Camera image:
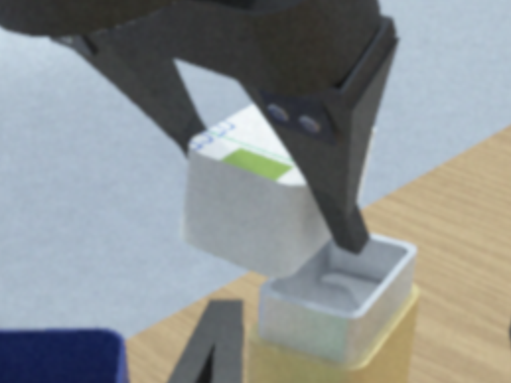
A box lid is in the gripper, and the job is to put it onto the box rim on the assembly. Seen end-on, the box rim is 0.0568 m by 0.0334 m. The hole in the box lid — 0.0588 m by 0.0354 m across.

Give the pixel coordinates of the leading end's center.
[273, 220]

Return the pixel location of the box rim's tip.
[342, 267]

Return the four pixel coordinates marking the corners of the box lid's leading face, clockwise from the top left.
[169, 237], [265, 169], [363, 205], [283, 284]

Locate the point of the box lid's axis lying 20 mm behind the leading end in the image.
[283, 163]

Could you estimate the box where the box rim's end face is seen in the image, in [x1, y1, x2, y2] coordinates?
[253, 223, 420, 321]

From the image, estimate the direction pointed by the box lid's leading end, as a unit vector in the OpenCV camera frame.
[-0.16, 0.88, 0.46]

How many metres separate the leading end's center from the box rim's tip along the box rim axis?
0.014 m

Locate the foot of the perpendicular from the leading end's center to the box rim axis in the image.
[345, 226]

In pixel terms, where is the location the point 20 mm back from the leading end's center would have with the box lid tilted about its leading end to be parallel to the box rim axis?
[276, 160]

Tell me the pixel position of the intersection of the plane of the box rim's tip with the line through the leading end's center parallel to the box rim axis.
[271, 261]

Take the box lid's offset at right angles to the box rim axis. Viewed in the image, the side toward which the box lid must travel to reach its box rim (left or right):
Right

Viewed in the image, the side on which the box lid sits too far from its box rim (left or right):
Left

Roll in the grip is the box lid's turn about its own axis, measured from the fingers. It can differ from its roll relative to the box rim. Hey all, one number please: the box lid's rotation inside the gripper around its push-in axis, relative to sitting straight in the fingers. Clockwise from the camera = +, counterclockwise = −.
-9°

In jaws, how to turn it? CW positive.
+9°

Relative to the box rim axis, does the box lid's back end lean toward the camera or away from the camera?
Toward

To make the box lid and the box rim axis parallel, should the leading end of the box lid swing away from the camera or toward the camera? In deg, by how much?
Toward, 4°

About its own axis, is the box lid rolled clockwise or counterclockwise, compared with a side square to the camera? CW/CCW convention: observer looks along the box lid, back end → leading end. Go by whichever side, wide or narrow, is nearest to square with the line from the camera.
Clockwise
